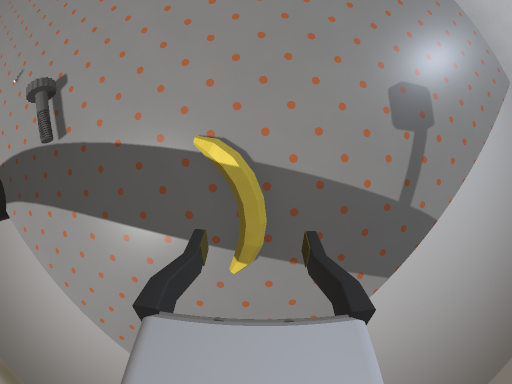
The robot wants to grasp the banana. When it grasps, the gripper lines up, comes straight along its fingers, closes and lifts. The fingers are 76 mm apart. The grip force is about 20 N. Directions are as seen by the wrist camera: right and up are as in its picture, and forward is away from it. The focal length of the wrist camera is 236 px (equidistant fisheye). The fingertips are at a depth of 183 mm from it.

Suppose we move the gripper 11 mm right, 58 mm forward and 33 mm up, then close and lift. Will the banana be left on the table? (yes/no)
no

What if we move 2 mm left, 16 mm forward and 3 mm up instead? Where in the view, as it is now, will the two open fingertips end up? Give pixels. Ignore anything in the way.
(209, 232) and (297, 233)

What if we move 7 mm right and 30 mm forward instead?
(222, 233) and (304, 234)

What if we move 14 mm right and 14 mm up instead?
(225, 222) and (320, 223)

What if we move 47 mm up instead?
(206, 180) and (303, 182)

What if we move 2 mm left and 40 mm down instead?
(206, 286) and (298, 287)

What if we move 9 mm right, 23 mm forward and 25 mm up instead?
(222, 206) and (308, 207)

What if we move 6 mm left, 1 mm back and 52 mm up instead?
(199, 173) and (296, 174)

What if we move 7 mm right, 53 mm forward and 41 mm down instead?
(225, 267) and (298, 268)
